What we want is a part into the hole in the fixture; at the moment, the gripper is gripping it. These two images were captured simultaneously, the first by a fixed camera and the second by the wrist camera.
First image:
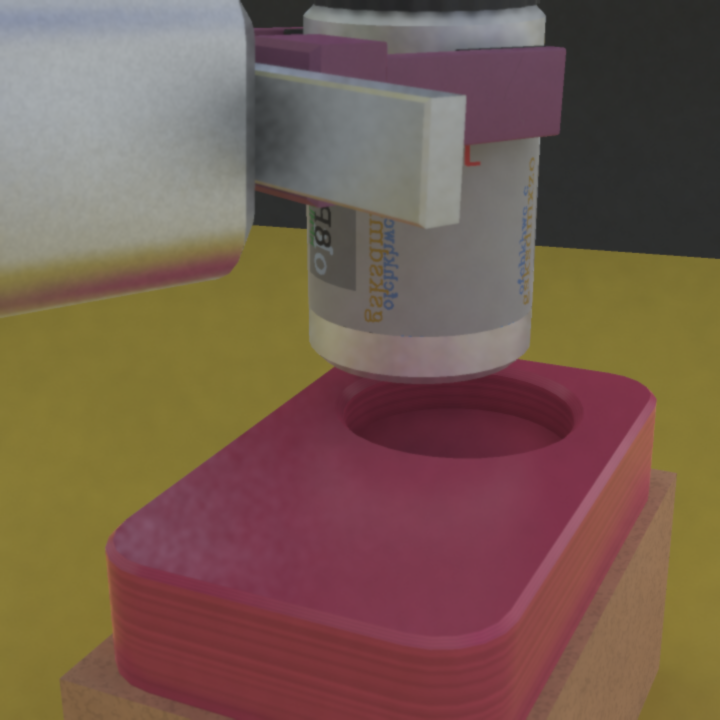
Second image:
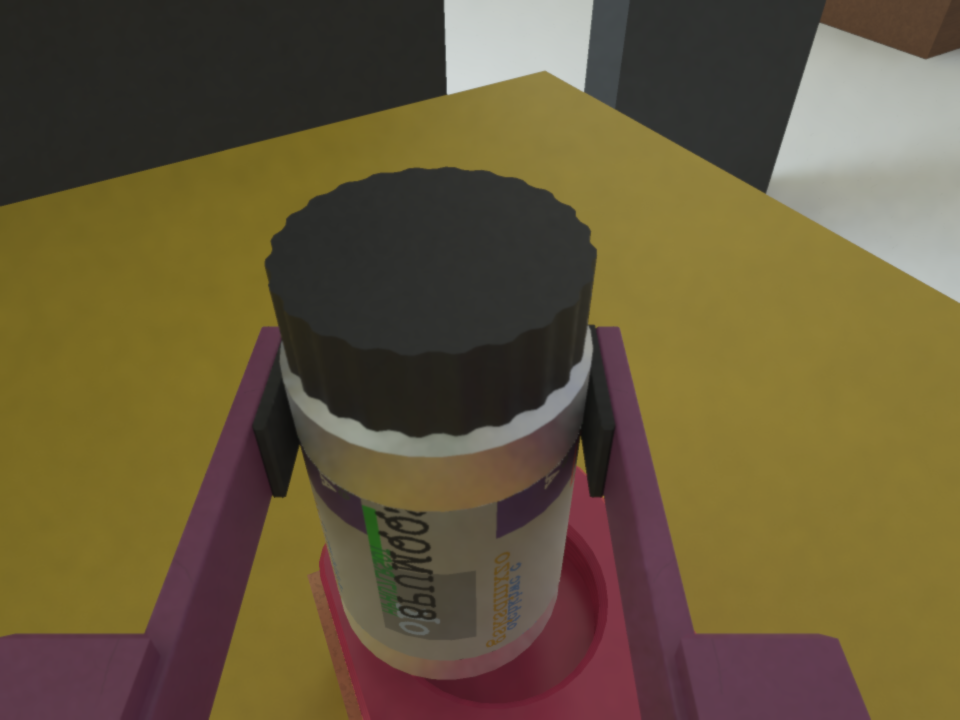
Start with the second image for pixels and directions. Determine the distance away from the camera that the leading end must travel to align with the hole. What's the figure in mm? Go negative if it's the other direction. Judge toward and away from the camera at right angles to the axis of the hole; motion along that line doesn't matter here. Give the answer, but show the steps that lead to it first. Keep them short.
The second image: leading end at (450, 575), hole at (493, 590)
The first image: leading end at (419, 347), hole at (458, 405)
Let g be the gap along the axis, d the offset away from the second image's camera, and s the offset to the right in the second image
s ≈ -8.2 mm
In the second image it looks 2.3 mm out along the axis: 0.48 g + 0.87 d + 0.05 s = 2.3
In the first image it looks 10.3 mm out along the axis: 0.92 g + 0.28 d - 0.27 s = 10.3
Solving: g = 9.4 mm, d = -2.1 mm
So: 2.1
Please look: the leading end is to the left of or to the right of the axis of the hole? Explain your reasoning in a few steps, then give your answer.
Leading end at (450, 575), hole at (493, 590)
Gap along the axis ≈ 9.4 mm
Pushed straight in, it lands at (451, 601)
Its miss has a component of 41.8 px to the left
Scale that way ≈ 5.12 px/mm
Offset = 41.8 / 5.12 = 8.2 mm
So: Left
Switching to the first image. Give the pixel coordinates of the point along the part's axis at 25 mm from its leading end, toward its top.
(421, 213)
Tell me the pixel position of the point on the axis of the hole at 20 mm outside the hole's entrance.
(460, 300)
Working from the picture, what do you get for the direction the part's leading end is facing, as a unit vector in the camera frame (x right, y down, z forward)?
[0.00, 0.94, 0.35]
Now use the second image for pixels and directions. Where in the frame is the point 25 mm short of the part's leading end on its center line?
(445, 493)
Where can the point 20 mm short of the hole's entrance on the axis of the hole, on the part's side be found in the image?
(494, 533)
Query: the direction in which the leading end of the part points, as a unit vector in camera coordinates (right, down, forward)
[0.00, 0.73, 0.68]
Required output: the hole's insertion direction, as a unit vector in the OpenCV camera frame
[0.00, 0.73, 0.68]
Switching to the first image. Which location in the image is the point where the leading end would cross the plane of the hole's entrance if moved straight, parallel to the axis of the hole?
(418, 396)
